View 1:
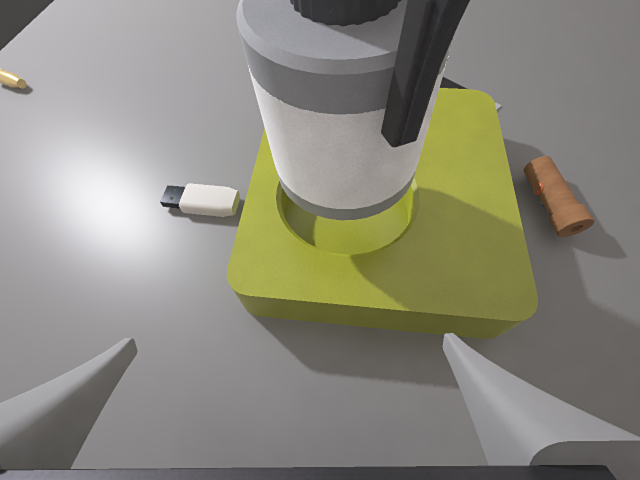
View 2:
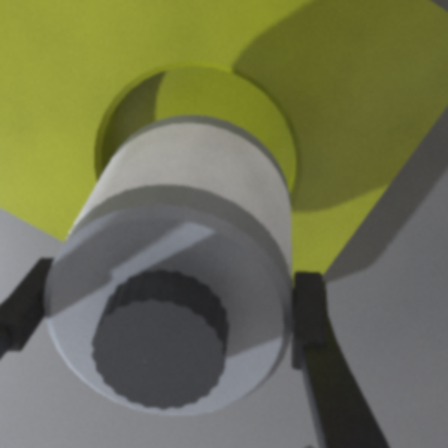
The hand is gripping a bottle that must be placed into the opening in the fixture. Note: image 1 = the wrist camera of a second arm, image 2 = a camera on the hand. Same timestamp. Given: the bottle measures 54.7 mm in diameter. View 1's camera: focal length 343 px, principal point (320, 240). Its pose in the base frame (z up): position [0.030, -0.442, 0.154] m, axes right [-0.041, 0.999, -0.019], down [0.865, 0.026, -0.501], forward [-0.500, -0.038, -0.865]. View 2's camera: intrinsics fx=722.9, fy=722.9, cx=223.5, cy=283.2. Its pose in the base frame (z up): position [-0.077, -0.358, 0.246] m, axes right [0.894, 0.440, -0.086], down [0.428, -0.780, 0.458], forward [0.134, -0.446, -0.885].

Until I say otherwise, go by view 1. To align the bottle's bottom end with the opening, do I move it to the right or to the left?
Right
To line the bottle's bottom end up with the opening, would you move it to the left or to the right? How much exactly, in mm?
2 mm right
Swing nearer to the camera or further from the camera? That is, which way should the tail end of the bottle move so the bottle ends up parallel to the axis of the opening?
Further
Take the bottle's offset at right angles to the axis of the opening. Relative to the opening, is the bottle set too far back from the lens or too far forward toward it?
Too far forward toward the lens, 4 mm.
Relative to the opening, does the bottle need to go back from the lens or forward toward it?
Back from the lens, 4 mm.
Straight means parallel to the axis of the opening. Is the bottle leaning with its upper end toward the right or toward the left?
Its upper end is leaning toward the left.
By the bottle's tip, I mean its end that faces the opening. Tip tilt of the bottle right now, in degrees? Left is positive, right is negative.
-2°
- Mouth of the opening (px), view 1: (347, 193)
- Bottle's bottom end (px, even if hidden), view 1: (345, 164)
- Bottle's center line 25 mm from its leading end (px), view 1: (345, 116)
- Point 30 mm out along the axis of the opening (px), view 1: (351, 145)
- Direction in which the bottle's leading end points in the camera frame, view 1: [0.06, 0.47, 0.88]
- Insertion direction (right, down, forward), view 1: [0.02, 0.50, 0.87]
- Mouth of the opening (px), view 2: (196, 168)
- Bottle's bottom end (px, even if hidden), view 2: (196, 204)
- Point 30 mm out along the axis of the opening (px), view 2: (184, 202)
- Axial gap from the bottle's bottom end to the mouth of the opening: 23 mm
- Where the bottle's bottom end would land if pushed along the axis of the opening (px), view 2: (204, 178)
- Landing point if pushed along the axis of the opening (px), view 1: (343, 199)
